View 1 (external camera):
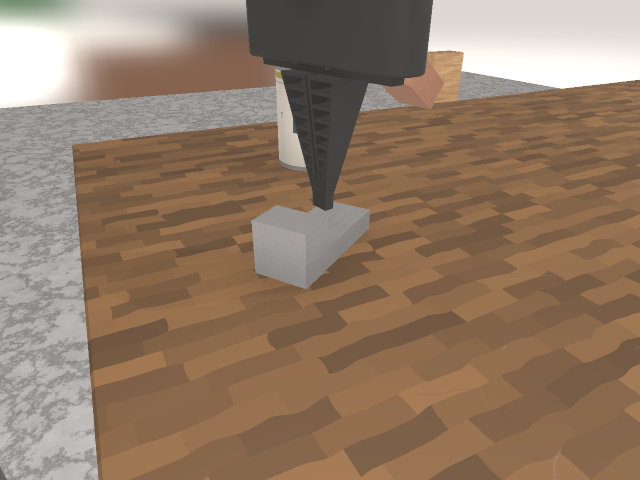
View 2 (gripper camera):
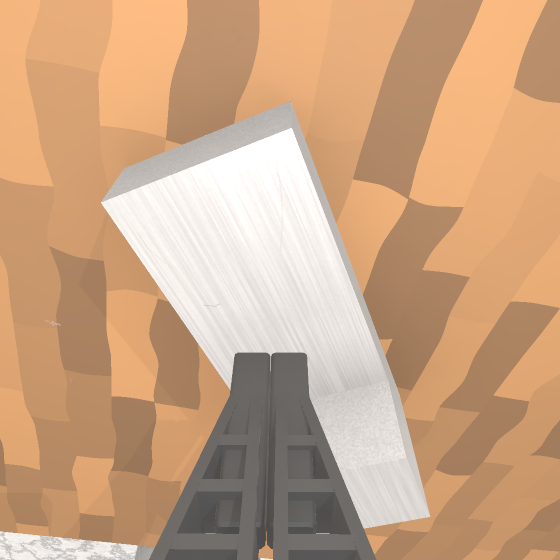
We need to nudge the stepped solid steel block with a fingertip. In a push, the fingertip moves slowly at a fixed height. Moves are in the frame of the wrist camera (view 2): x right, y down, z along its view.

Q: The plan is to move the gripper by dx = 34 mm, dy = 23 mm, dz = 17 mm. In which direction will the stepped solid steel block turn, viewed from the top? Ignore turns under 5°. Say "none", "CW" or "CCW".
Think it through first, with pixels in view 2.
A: The push goes from (271, 364) to (406, 443).
In view 2, it goes mostly right.
The center of mass is at (300, 361). Projected to the push's height, it's at (302, 415).
The push's line passes above the center of mass.
Pushing right, above the center of mass, turns it clockwise.
Answer: CW

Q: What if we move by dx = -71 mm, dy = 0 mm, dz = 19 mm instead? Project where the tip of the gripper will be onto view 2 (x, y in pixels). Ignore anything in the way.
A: (0, 351)

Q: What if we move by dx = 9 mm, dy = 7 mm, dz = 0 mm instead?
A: (313, 396)
